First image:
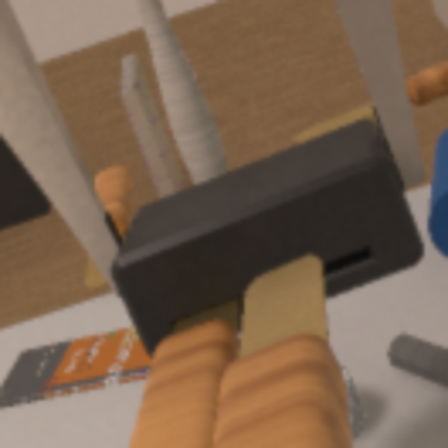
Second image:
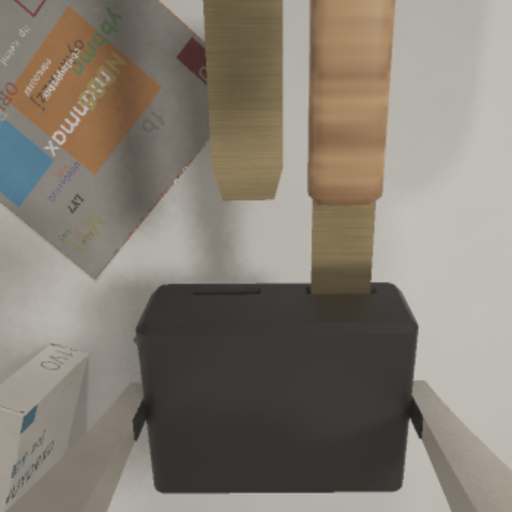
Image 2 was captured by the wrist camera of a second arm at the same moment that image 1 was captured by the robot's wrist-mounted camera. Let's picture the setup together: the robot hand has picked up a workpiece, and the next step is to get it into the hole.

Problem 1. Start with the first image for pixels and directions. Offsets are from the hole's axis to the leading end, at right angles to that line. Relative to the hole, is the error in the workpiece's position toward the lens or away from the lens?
Toward the lens

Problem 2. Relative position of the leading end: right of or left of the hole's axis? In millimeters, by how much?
Left, 11.3 mm

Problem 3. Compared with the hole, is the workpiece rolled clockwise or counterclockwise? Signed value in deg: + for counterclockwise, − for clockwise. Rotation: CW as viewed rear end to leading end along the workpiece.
+3

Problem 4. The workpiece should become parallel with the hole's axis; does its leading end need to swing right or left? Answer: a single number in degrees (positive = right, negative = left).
0

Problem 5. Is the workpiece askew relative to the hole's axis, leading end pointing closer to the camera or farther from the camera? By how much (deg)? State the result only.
0°
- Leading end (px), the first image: (283, 267)
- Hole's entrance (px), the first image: (335, 267)
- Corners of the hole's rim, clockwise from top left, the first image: (297, 276), (369, 248), (373, 258), (301, 286)
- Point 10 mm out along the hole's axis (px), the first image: (336, 280)
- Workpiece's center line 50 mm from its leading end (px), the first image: (283, 348)
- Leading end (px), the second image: (248, 200)
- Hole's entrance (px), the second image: (224, 291)
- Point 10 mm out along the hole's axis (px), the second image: (223, 257)
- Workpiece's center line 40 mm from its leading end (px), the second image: (243, 14)
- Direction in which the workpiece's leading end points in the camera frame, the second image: [0.01, 0.92, 0.38]
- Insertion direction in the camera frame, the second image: [0.01, 0.92, 0.38]
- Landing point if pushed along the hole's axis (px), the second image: (251, 311)
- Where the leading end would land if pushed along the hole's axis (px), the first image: (284, 231)

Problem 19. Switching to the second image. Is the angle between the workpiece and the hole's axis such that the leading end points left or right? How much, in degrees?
0°
